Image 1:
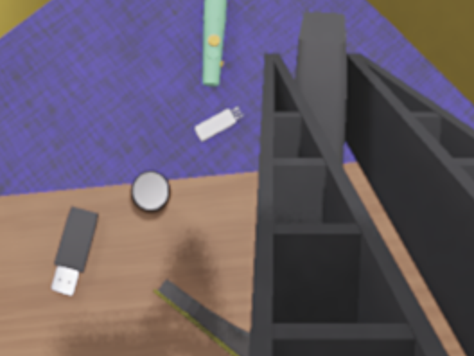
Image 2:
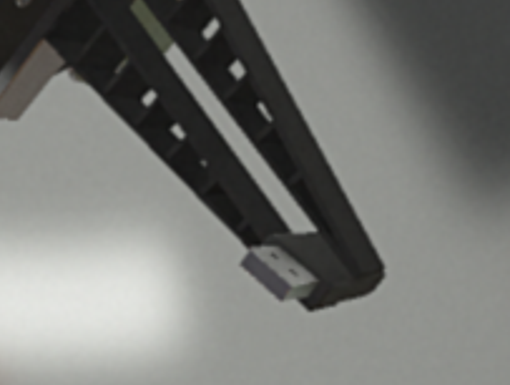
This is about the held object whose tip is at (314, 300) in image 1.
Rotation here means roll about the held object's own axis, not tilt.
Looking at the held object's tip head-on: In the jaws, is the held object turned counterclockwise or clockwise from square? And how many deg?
counterclockwise, 14 deg
